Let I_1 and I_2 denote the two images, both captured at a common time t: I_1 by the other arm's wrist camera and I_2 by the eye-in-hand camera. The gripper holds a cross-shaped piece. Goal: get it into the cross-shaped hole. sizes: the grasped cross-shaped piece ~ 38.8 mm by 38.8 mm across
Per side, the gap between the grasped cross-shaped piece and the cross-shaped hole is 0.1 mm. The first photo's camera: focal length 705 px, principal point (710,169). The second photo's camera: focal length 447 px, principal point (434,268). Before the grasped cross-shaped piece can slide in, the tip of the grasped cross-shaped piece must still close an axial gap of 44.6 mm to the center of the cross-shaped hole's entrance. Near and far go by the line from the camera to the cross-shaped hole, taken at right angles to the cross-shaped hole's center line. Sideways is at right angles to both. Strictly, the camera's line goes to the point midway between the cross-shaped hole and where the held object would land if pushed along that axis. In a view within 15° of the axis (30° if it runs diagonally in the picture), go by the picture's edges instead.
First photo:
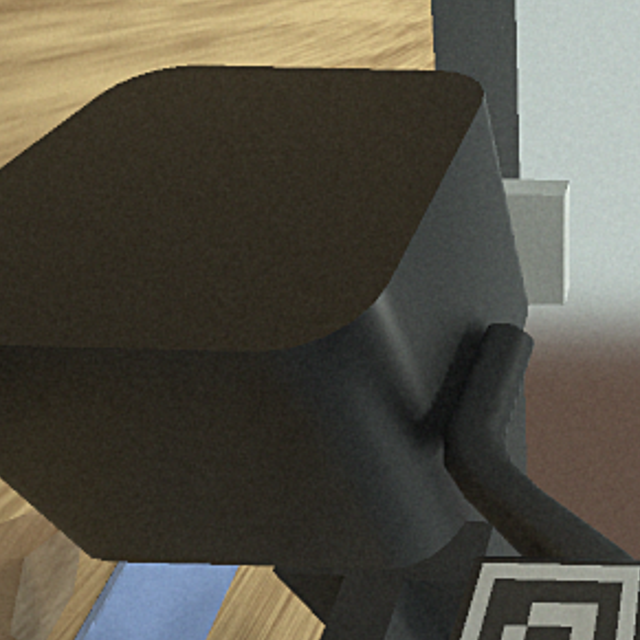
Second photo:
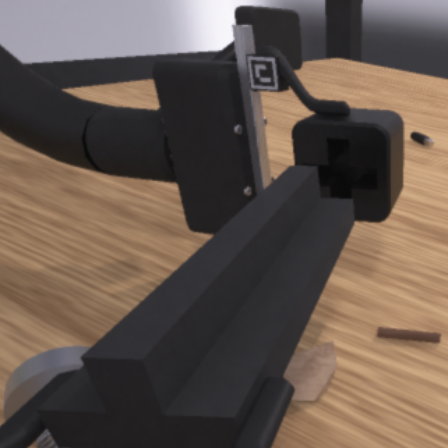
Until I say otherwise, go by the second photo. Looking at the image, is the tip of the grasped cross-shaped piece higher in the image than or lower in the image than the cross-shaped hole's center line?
Lower

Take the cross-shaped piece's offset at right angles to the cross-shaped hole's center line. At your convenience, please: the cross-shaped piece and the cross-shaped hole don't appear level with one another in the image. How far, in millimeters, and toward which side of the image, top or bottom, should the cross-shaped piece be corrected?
Toward the top, 2.0 mm

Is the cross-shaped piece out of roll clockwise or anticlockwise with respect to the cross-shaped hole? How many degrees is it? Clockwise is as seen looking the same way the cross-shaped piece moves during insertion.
1 degree anticlockwise

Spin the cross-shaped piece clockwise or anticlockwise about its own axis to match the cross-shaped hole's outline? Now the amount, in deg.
1 degree clockwise

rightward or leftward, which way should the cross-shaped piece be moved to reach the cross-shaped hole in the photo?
rightward

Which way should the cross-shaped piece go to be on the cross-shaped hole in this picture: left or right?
right

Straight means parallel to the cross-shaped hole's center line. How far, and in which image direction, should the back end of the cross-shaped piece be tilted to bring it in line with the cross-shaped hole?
3° to the left

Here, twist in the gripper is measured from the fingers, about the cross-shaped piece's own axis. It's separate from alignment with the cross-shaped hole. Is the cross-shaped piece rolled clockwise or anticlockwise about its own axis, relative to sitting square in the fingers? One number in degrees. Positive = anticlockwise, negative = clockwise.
0

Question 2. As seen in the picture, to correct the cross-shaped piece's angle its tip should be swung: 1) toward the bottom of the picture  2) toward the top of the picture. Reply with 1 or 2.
1

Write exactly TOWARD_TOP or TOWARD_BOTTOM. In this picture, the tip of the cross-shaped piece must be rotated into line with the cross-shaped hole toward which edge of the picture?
TOWARD_BOTTOM
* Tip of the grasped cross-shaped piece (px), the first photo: (386,545)
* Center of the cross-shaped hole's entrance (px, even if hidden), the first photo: (326,406)
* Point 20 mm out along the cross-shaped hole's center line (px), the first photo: (362,474)
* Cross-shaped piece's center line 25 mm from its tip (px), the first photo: (416,592)
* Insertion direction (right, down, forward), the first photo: [0.02, -0.79, -0.61]
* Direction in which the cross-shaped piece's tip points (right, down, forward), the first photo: [0.04, -0.75, -0.66]
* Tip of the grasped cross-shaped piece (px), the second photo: (309,209)
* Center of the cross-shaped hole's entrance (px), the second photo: (340,176)
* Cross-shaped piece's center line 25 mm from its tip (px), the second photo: (291,234)
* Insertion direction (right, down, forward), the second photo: [0.09, -0.46, 0.88]
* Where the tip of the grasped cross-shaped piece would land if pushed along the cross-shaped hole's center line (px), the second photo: (338,180)
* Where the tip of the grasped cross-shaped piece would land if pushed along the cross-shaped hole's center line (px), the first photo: (310,411)
